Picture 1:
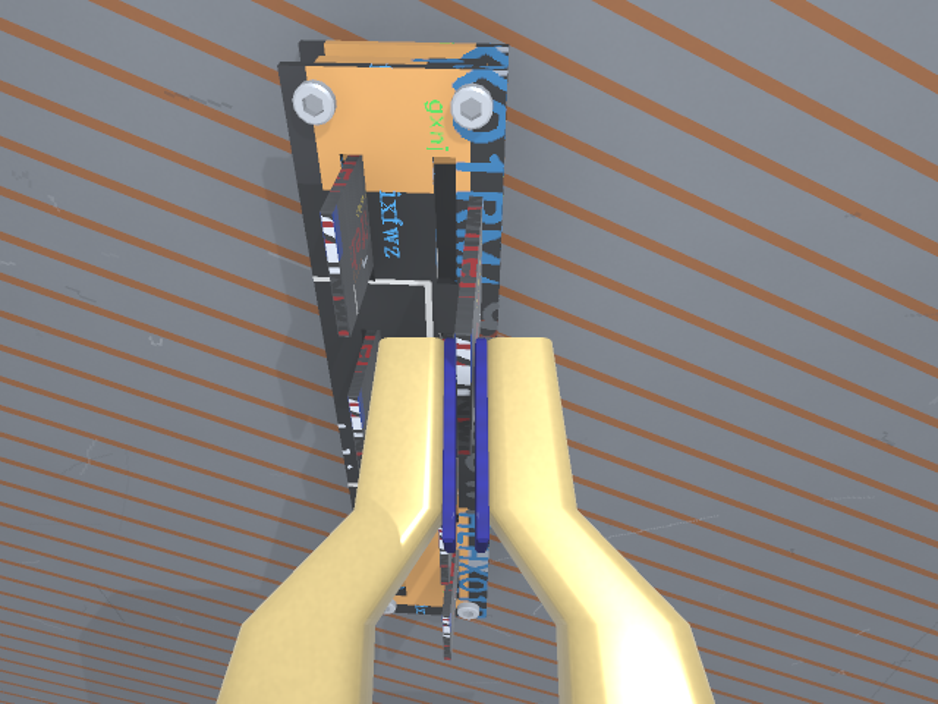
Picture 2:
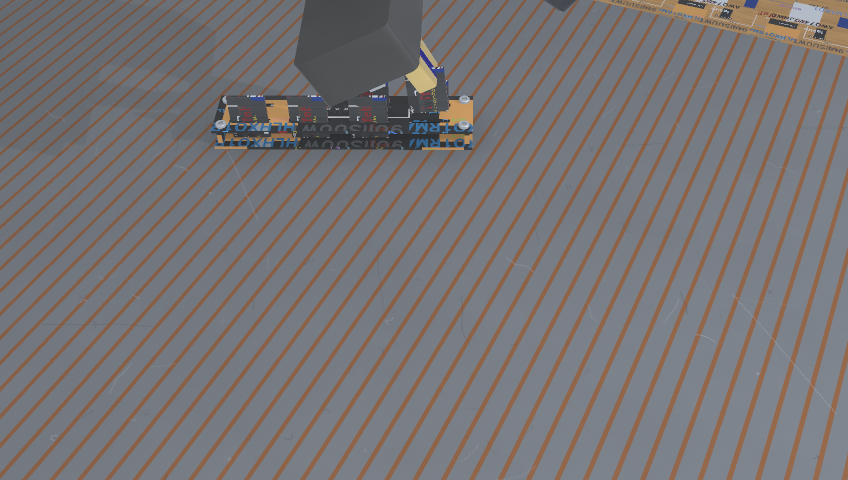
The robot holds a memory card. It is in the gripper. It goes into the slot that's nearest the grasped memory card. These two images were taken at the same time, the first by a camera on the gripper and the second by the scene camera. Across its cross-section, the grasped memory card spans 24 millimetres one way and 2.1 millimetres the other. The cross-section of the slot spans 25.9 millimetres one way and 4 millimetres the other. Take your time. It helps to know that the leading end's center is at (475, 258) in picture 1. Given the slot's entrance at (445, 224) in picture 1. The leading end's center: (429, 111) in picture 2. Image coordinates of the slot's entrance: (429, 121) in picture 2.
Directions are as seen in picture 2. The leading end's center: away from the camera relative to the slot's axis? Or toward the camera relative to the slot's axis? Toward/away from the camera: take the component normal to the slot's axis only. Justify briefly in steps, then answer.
Picture 2: leading end at (429, 111), slot at (429, 121)
Picture 1: leading end at (475, 258), slot at (445, 224)
Let g be the gap along the axis, d the offset away from picture 2's camera, and s the offset to the right in picture 2
s ≈ 0.3 mm
In picture 2 it looks 6.0 mm out along the axis: 0.79 g + 0.62 d = 6.0
In picture 1 it looks 6.0 mm across the axis (right is positive): -0.97 d - 0.23 s = 6.0
Solving: g = 12.5 mm, d = -6.3 mm
=> toward
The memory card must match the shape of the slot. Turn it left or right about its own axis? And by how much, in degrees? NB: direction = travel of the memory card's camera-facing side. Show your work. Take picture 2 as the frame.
Across its leading end, its midline runs from (410, 112) to (448, 110)
Matched to the slot, that would run from (410, 112) to (448, 110)
So it's rolled about 0°
=> 0°
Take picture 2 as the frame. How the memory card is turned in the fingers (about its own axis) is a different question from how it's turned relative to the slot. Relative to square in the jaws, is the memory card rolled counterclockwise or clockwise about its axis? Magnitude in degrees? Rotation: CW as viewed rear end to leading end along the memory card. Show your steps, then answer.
Across its leading end, its midline runs from (410, 112) to (448, 110)
Square in the fingers, that would run from (410, 112) to (448, 110)
So it's rolled about 0°
=> 0°
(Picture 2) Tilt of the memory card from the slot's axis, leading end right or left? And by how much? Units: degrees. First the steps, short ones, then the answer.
Leading end at (429, 111)
10 mm back along its center line: (427, 98)
If it were straight, that would be at (429, 98)
The difference has a component of 1.2 px left
At about 1.64 px/mm, that's 1.2 / 1.64 = 0.7 mm
Its rear end leans asin(0.7 / 10) = 4° that way, so its leading end points right
=> 4° right
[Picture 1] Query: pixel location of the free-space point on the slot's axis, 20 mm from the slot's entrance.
(434, 285)
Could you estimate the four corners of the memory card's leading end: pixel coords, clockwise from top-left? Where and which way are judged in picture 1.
(469, 195), (482, 195), (480, 313), (469, 313)
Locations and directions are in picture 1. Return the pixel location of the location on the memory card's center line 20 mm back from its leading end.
(468, 339)
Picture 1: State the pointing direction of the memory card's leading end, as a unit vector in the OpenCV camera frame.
[0.06, -0.69, 0.72]
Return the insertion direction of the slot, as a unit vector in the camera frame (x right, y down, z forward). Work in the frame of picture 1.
[0.07, -0.63, 0.77]
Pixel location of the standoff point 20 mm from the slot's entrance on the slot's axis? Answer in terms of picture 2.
(428, 95)
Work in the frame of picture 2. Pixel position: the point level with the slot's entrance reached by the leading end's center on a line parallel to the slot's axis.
(429, 127)
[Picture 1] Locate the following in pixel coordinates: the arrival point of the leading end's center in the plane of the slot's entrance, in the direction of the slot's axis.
(479, 222)
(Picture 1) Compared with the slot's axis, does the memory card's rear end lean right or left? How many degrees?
1° right
